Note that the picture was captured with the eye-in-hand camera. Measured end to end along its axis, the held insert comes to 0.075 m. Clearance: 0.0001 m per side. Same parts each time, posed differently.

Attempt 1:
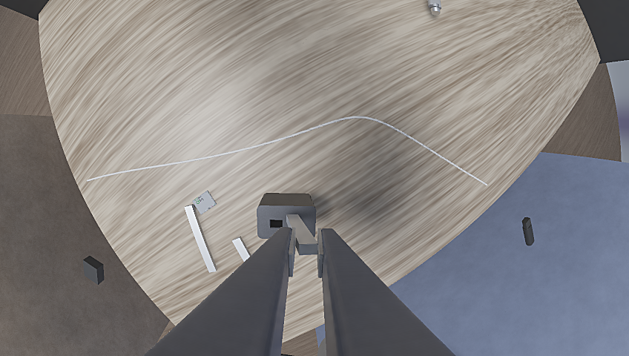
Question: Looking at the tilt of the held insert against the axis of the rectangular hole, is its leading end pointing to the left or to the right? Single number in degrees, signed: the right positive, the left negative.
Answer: -5
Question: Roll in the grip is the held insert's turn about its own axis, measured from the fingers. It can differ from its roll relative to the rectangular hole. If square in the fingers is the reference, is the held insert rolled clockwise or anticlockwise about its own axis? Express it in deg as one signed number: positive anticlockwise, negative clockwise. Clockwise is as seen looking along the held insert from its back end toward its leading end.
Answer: 1
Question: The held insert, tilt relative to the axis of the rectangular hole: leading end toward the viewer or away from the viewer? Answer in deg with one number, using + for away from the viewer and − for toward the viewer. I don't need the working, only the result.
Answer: 7
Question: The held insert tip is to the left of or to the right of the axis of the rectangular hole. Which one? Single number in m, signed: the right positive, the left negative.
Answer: 0.0117
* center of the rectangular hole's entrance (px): [276, 223]
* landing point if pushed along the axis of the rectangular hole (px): [292, 216]

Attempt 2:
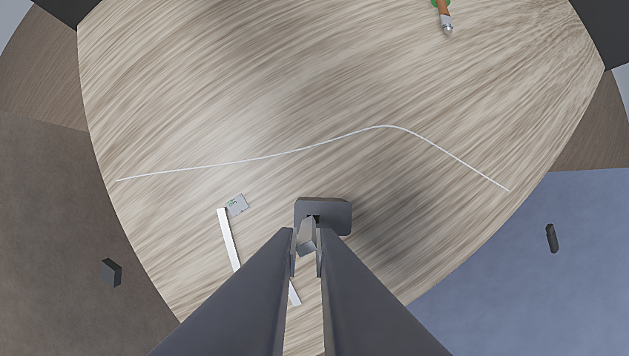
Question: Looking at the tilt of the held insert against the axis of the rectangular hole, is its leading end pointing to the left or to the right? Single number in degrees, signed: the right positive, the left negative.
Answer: 1
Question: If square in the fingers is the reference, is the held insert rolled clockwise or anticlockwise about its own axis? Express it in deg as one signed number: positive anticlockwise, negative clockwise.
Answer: 29
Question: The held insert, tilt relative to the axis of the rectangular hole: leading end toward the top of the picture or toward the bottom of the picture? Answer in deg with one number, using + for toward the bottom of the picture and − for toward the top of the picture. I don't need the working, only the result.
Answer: -1
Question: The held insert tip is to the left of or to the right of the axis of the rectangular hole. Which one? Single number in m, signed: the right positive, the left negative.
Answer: -0.0032
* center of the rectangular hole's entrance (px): [312, 219]
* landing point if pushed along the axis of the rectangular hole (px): [308, 219]

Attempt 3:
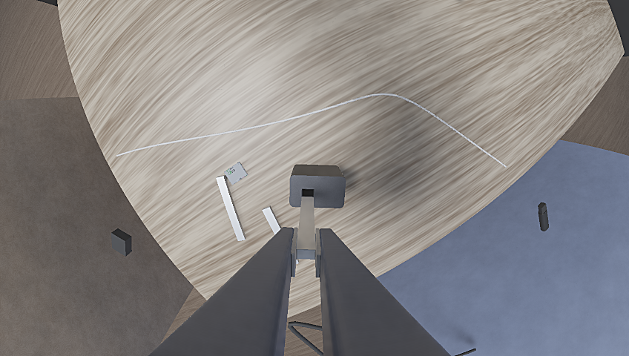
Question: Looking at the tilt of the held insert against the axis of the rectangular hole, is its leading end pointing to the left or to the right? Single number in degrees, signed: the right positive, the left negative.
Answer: 0
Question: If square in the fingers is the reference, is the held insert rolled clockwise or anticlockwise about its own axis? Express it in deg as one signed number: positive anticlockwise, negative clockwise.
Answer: 0
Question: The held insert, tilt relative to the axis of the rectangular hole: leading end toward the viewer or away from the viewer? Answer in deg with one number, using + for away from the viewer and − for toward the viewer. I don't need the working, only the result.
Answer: 0
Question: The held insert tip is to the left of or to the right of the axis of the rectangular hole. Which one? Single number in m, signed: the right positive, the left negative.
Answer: 0.0000
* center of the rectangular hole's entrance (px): [307, 192]
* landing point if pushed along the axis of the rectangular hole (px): [307, 192]

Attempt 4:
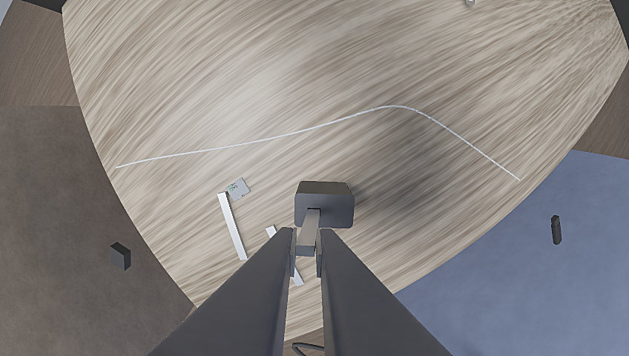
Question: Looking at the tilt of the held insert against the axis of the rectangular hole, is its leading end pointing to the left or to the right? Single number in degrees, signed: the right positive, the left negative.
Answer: 3
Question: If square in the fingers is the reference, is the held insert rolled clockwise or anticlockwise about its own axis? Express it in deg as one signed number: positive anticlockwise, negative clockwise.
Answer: 0
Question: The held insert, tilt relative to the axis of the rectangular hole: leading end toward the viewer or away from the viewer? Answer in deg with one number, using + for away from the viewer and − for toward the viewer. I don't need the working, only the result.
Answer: 5
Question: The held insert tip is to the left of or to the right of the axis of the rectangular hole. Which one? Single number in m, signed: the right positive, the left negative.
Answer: 0.0000
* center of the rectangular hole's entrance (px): [313, 212]
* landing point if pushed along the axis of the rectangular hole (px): [313, 212]

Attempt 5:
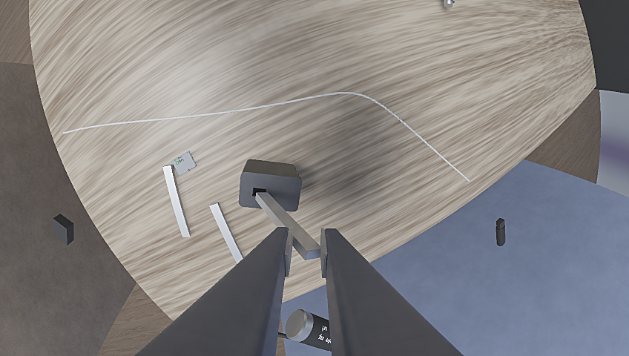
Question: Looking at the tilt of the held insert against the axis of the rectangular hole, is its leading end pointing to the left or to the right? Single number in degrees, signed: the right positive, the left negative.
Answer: -20
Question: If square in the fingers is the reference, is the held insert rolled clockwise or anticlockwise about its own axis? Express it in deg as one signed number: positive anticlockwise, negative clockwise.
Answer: -10
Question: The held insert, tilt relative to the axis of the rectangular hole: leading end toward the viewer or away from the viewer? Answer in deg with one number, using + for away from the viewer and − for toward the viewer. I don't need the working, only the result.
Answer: -1
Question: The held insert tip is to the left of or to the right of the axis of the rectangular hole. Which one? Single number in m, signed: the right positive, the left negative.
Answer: 0.0017
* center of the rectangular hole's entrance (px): [259, 192]
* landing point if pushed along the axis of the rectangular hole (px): [261, 192]

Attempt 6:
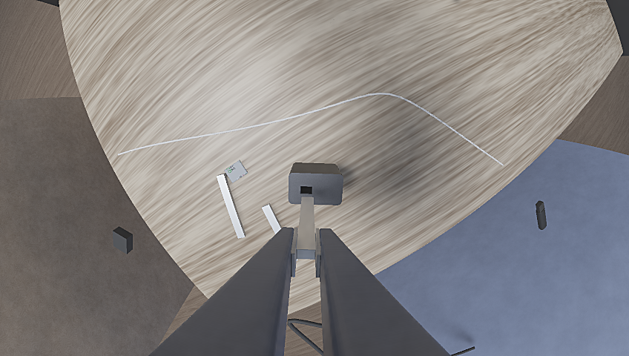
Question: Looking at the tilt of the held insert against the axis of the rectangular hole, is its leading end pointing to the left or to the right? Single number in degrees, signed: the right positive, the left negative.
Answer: 0
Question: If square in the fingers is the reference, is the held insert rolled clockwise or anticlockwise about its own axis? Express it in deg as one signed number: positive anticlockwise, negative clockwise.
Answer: 0
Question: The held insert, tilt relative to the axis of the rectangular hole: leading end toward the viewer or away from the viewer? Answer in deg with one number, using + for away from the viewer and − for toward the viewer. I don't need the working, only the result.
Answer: 0
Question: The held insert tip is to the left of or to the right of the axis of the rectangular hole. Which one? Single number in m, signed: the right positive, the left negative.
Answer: 0.0014
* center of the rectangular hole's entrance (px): [306, 190]
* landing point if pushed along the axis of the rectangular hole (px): [307, 191]

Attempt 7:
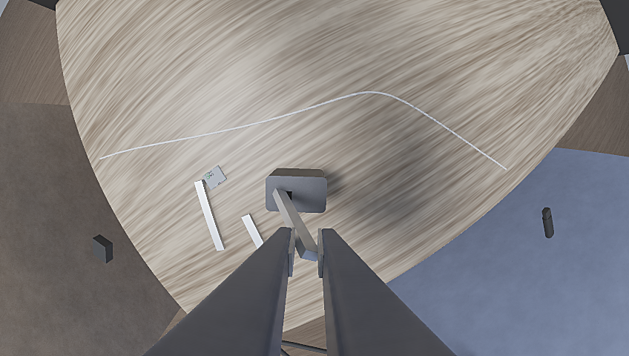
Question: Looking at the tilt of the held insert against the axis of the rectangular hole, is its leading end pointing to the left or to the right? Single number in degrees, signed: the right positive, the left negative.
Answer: -18
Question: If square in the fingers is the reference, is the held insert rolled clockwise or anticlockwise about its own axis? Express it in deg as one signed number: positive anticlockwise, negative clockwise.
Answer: -27
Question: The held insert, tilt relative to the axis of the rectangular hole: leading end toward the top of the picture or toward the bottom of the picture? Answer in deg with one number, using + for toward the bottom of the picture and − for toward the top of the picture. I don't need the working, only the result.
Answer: -11
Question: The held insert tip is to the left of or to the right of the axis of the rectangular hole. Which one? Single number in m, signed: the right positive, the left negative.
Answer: -0.0041
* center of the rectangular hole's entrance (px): [285, 195]
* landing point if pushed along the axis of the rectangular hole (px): [279, 191]

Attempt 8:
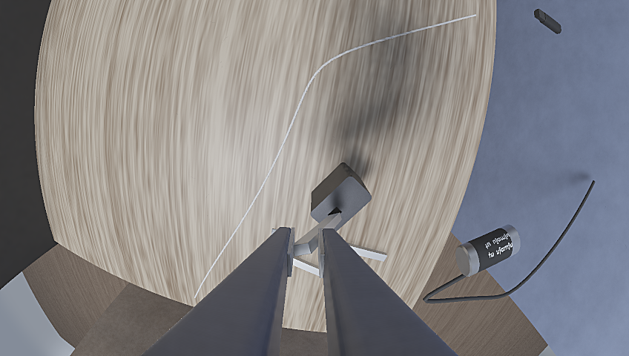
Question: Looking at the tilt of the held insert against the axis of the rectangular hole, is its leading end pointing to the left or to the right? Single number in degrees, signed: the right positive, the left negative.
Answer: 14
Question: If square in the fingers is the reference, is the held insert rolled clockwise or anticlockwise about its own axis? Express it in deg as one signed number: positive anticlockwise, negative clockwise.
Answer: 19
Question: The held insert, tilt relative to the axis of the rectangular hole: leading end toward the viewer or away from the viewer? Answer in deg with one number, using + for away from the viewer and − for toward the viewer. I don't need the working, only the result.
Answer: 17
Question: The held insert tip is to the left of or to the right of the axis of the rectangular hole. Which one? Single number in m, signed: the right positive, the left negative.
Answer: -0.0001
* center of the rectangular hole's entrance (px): [334, 213]
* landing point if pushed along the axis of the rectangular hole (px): [334, 211]
